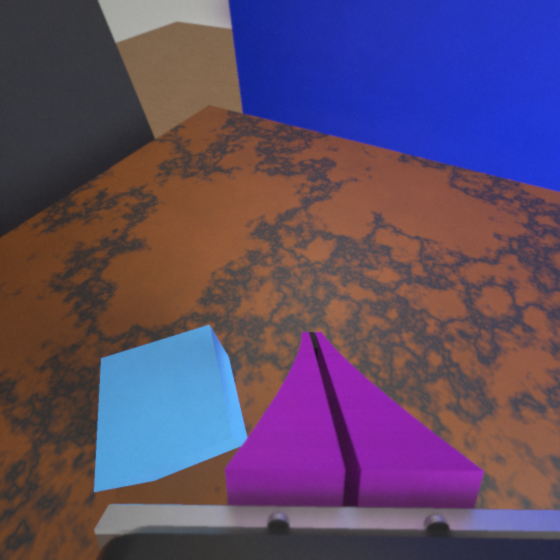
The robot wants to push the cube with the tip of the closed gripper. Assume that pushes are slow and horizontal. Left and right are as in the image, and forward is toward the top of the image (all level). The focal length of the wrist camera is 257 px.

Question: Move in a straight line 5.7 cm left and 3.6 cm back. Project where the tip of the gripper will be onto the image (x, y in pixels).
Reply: [206, 407]

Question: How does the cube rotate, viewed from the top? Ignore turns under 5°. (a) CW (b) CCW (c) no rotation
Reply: a

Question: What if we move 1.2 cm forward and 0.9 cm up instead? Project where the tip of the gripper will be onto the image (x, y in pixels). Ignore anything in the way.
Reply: [311, 315]

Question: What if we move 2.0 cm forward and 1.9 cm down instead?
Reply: [307, 322]

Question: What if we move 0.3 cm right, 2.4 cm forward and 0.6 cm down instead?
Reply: [312, 309]

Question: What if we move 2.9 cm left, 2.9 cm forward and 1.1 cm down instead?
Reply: [265, 307]
